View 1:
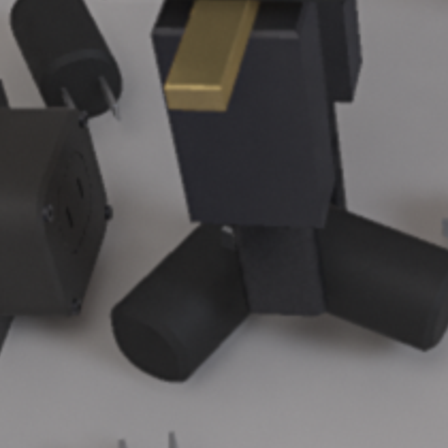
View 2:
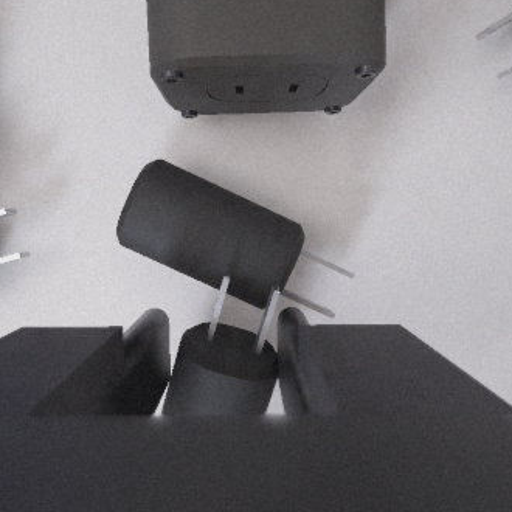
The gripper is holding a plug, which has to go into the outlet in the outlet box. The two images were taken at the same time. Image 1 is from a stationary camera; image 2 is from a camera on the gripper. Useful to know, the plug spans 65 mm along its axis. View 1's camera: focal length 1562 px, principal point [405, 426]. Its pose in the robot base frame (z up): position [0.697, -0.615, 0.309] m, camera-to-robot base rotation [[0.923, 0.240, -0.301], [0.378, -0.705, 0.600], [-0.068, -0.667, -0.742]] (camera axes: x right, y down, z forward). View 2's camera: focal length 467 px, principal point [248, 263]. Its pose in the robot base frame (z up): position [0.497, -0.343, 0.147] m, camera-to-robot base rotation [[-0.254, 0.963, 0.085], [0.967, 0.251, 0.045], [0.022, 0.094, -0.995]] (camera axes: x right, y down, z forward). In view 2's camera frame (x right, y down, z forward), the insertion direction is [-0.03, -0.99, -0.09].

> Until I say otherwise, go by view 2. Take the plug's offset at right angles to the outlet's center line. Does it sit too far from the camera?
Yes.
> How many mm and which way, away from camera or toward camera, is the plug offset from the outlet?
1.8 mm away from the camera.
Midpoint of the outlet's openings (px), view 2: [266, 89]
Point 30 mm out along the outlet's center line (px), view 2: [270, 217]
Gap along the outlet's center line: 45.5 mm
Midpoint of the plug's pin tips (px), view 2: [252, 280]
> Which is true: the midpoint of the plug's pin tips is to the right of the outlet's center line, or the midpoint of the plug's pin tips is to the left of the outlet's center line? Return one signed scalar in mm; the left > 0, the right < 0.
+4.9
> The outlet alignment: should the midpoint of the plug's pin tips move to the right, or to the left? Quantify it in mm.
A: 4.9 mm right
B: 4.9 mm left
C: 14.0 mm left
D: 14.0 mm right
A
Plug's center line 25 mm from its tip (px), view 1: [315, 253]
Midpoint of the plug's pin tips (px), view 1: [232, 221]
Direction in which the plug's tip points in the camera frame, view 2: [0.27, -0.93, -0.26]
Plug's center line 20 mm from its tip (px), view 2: [231, 350]
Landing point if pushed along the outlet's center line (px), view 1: [72, 219]
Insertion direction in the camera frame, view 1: [-0.99, -0.03, 0.12]
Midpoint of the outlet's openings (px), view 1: [75, 202]
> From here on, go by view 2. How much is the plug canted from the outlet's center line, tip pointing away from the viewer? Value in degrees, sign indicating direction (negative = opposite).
-10
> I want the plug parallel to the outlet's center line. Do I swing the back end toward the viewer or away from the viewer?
Toward
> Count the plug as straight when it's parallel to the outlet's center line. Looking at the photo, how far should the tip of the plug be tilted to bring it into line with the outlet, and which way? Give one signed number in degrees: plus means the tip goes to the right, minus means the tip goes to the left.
-18°
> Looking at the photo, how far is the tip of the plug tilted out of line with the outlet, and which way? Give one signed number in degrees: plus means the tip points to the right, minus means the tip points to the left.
18°
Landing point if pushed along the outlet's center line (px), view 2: [246, 92]
